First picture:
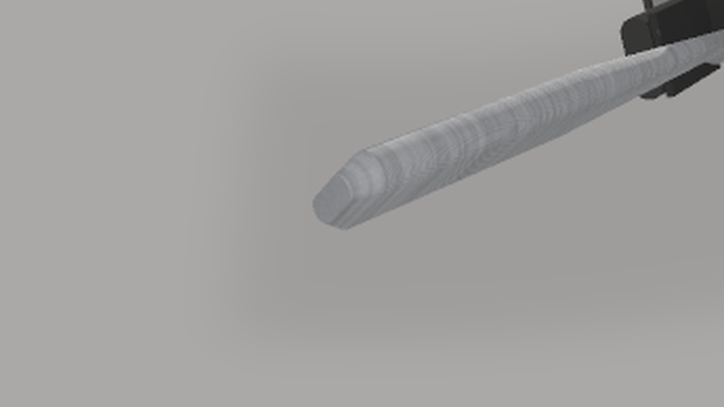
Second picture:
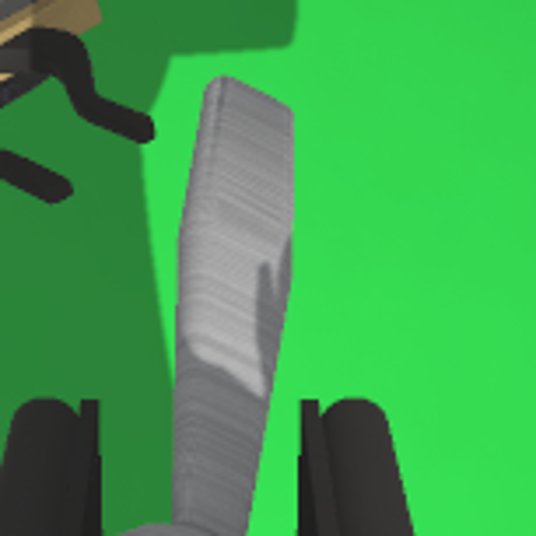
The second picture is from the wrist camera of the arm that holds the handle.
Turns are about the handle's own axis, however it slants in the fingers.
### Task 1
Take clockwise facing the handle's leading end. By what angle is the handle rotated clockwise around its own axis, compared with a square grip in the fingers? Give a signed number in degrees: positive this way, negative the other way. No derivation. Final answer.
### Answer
-28

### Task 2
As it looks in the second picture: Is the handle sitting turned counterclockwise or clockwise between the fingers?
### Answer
clockwise

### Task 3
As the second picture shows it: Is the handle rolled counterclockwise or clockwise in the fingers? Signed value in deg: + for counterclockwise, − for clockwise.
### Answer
-28
